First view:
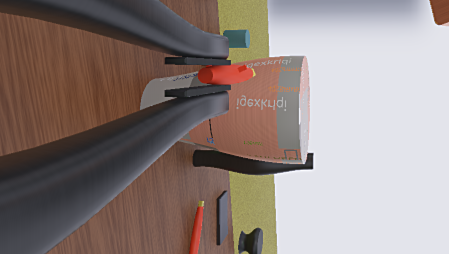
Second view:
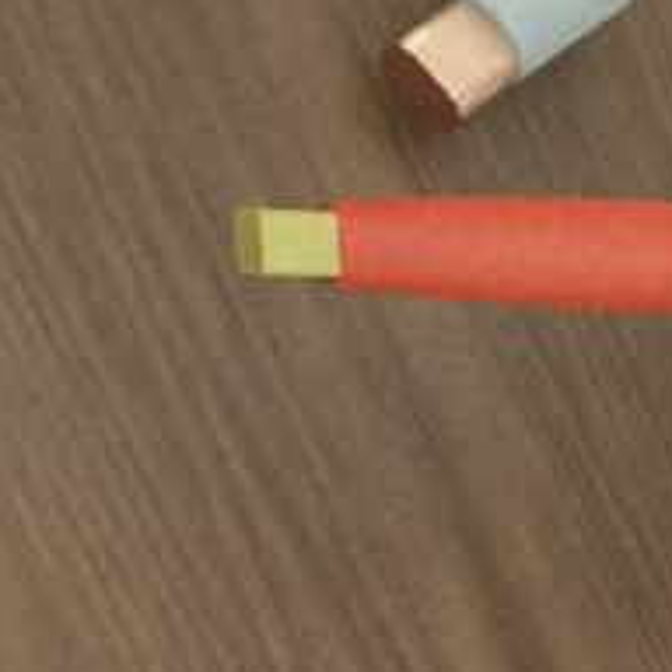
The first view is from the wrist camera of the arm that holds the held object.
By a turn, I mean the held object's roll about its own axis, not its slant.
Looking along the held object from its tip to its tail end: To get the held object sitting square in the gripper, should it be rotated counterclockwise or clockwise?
Counterclockwise

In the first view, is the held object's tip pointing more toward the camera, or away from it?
Away
